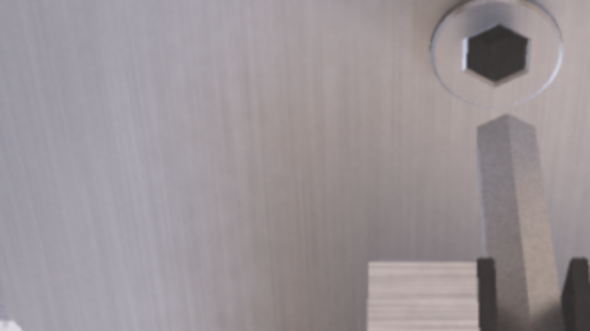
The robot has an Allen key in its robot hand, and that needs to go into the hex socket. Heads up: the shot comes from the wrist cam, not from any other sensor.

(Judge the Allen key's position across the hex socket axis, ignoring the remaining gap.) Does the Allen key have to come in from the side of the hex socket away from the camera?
Yes
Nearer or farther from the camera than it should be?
farther
